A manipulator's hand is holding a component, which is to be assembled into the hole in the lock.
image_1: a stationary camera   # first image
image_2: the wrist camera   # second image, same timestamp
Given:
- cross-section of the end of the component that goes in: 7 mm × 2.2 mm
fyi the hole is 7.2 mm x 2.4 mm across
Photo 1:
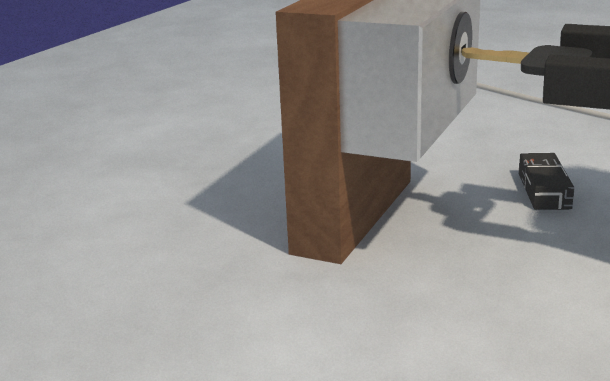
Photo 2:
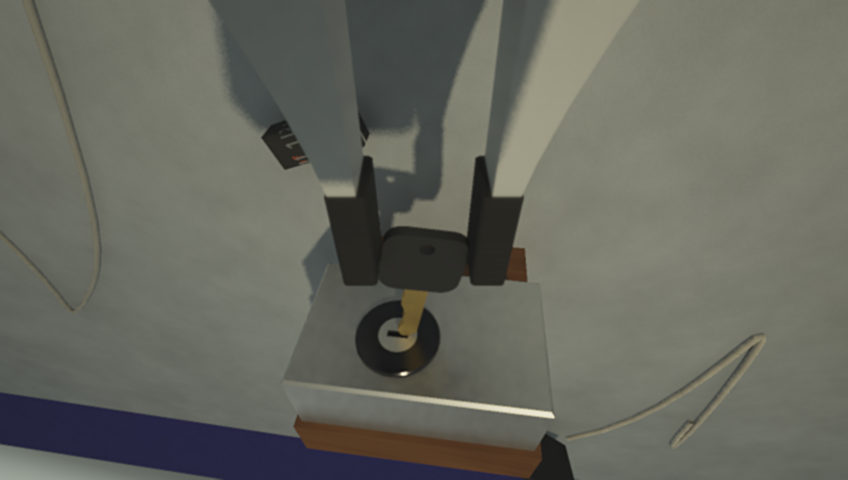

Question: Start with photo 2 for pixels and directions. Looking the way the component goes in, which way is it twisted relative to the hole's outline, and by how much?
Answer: Counterclockwise, 7.0°
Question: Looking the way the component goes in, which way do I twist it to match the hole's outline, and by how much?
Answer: Clockwise, 7.0°
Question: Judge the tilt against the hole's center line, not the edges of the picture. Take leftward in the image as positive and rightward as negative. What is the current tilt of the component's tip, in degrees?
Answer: 9.0°
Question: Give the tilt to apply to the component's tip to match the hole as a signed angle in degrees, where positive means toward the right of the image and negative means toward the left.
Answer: +9.0°
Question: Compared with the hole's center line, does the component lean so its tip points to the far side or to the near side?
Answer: Far side
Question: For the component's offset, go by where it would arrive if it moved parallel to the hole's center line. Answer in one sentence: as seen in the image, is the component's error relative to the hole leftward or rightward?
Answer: Its error is rightward.
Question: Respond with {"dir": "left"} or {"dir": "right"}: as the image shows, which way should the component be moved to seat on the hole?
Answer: {"dir": "left"}
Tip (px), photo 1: (462, 51)
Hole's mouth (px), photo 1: (463, 48)
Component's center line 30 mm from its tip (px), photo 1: (535, 58)
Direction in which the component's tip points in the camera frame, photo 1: [-0.82, -0.18, 0.54]
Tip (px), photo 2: (404, 332)
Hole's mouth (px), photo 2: (397, 334)
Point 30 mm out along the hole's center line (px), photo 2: (392, 277)
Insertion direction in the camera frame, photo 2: [0.00, 0.70, 0.71]
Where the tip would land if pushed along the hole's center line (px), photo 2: (404, 333)
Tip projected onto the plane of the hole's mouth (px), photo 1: (461, 51)
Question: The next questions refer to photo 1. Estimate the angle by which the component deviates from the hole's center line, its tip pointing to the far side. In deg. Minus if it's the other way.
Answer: 9.5
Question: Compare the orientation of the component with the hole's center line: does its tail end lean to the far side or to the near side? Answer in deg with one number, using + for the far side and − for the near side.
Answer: -9.5
